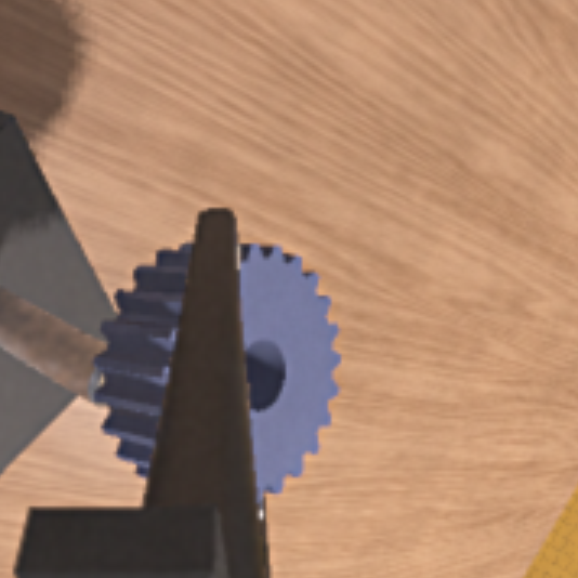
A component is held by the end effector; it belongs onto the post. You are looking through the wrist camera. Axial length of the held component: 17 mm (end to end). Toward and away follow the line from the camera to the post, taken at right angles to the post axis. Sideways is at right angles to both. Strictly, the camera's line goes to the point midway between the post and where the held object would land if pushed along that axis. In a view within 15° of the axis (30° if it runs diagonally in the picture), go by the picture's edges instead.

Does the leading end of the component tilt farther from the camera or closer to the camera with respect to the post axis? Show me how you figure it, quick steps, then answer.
Leading end at (190, 365)
10 mm back along its center line: (231, 371)
If it were straight, that would be at (231, 385)
The difference has a component of 5.4 px closer to the camera
At about 3.2 px/mm, that's 5.4 / 3.2 = 1.7 mm
Its back end leans asin(1.7 / 10) = 10° that way, so its leading end points farther from the camera
Final answer: farther

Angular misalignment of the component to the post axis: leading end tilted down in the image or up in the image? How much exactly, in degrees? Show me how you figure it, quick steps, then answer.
Leading end at (190, 365)
10 mm back along its center line: (231, 371)
If it were straight, that would be at (231, 385)
The difference has a component of 11.8 px up in the image
At about 5.65 px/mm, that's 11.8 / 5.65 = 2.1 mm
Its back end leans asin(2.1 / 10) = 12° that way, so its leading end points down in the image
Final answer: 12° down

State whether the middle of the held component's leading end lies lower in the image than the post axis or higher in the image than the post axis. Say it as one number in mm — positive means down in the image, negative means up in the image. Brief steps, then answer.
Leading end at (190, 365), post at (116, 383)
Gap along the axis ≈ 17.6 mm
Pushed straight on, it lands at (124, 333)
Its miss has a component of 48.2 px up in the image
Scale that way ≈ 5.03 px/mm
Offset = 48.2 / 5.03 = 9.6 mm
Final answer: -9.6
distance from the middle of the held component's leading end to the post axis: 10.7 mm
